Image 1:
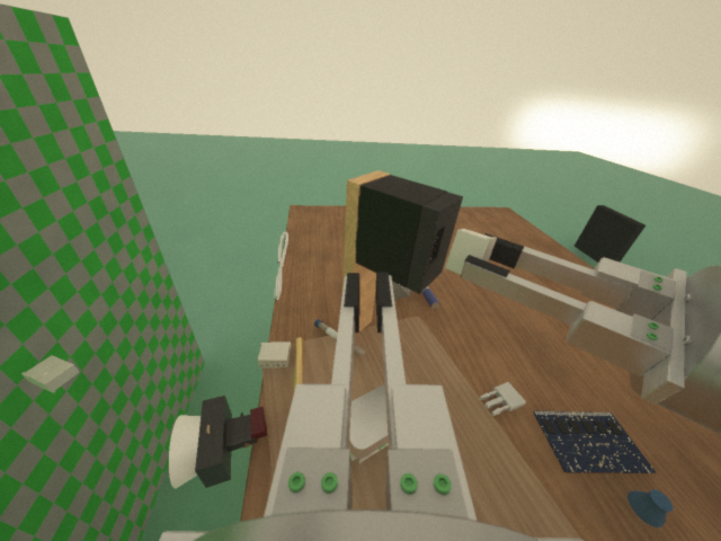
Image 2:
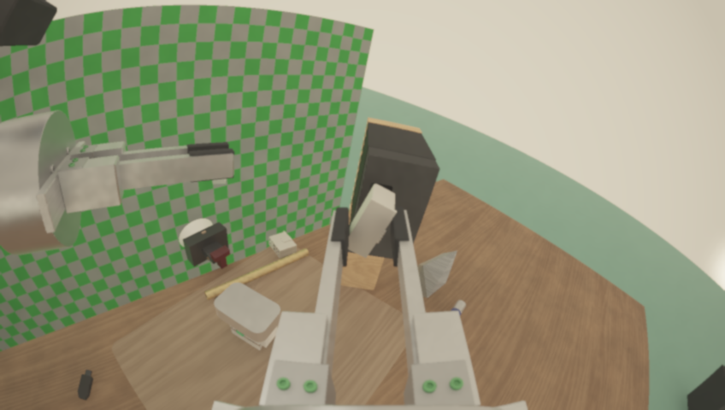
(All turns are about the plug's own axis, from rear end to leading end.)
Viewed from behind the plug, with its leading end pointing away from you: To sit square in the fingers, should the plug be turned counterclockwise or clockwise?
Counterclockwise
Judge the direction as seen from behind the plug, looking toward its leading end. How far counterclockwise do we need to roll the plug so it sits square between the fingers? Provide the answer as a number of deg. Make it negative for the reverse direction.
28
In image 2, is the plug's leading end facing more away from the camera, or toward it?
Away
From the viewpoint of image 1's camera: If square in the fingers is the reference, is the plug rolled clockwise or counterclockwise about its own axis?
Clockwise
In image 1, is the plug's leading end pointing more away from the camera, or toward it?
Away
